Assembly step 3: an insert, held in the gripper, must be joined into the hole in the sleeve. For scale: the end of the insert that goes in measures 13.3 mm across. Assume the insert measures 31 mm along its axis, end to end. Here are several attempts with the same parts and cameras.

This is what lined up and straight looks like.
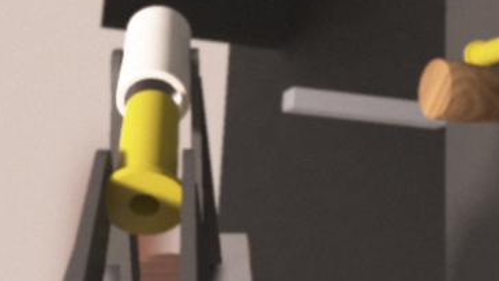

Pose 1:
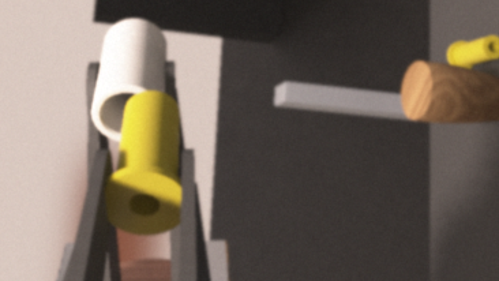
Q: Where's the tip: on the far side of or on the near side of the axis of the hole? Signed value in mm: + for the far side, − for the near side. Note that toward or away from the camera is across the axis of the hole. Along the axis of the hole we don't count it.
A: -5.0
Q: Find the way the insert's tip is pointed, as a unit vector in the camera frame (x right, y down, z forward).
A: [0.01, -0.57, 0.82]

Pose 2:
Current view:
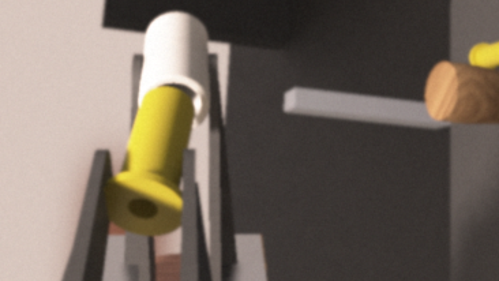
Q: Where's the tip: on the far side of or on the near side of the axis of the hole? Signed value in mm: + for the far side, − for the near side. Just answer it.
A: -5.2
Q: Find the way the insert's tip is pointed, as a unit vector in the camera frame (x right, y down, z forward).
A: [0.14, -0.64, 0.75]

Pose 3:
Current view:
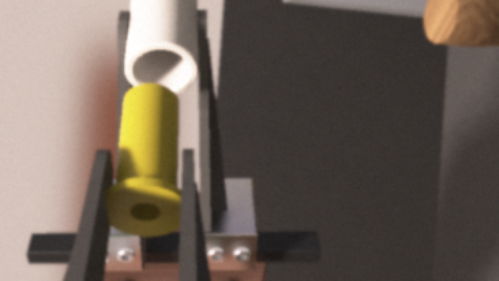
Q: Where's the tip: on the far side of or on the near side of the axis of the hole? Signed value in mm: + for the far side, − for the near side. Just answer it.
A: 1.8
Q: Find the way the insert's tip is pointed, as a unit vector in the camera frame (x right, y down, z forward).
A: [0.01, -0.71, 0.71]

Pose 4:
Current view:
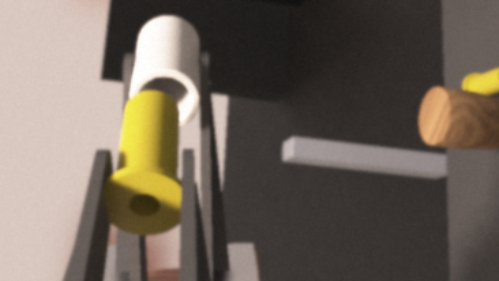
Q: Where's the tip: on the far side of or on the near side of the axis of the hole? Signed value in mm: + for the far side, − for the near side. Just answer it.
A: -2.6
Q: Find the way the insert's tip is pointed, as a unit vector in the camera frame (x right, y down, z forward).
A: [0.01, -0.57, 0.82]

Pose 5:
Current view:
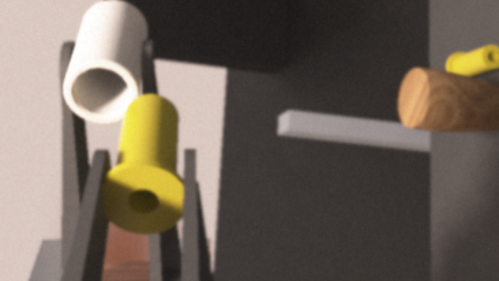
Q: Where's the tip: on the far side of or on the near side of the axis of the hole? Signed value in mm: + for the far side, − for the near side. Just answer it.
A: 4.0
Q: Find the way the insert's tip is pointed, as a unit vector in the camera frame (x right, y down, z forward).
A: [0.01, -0.51, 0.86]

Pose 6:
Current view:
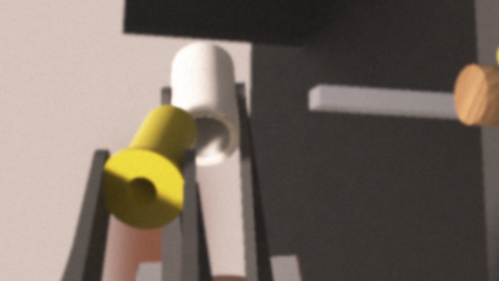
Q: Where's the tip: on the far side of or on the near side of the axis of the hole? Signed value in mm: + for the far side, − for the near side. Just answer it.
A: -6.5
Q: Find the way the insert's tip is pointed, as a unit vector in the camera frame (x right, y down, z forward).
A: [0.16, -0.34, 0.93]

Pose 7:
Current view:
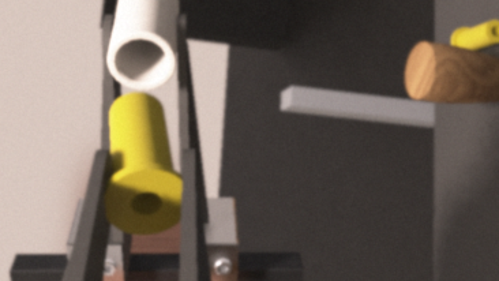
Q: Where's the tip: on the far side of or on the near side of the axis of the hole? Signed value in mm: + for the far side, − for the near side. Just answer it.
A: 2.6
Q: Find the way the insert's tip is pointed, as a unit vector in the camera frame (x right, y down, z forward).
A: [-0.12, -0.55, 0.83]
